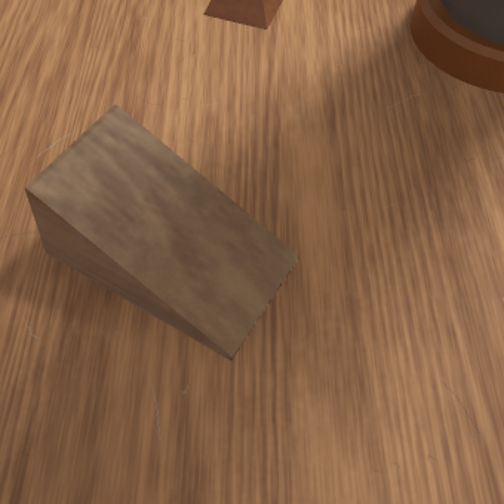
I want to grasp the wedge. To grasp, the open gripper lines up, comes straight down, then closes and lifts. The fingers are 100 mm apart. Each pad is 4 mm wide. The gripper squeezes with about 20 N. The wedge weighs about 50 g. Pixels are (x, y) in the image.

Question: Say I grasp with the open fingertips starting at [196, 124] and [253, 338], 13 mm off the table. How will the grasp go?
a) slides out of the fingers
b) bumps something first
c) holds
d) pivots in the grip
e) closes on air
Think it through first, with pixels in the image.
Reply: Way in: clear.
The fingers overlap it by 7 mm from their tips.
They meet a corner or a slope.
That's too steep for friction to hold.
Answer: a
